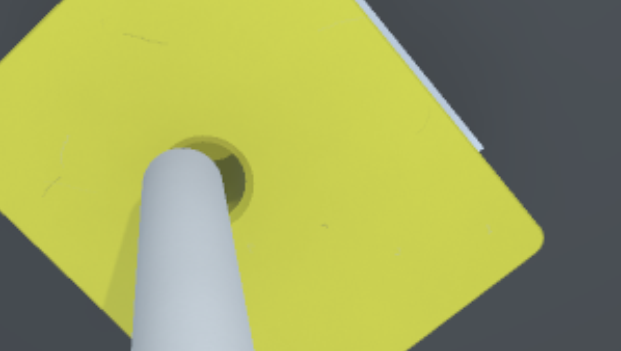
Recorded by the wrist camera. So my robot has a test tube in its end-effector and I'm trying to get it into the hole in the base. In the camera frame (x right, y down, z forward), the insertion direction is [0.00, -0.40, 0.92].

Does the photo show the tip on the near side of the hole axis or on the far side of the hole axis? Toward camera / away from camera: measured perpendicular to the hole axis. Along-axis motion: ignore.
near side
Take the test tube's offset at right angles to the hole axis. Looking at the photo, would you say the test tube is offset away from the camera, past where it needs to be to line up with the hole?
No
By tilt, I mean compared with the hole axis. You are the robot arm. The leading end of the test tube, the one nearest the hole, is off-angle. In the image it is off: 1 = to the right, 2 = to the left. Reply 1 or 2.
2
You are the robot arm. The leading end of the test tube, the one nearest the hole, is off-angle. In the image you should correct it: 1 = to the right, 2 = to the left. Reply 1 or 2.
1
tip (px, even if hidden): (182, 185)
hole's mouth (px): (204, 184)
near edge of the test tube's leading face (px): (187, 151)
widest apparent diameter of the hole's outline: 83 px
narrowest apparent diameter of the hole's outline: 79 px
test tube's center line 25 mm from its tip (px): (185, 229)
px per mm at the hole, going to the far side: 4.8
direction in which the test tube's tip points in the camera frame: [-0.07, -0.40, 0.91]
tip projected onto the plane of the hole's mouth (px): (184, 176)
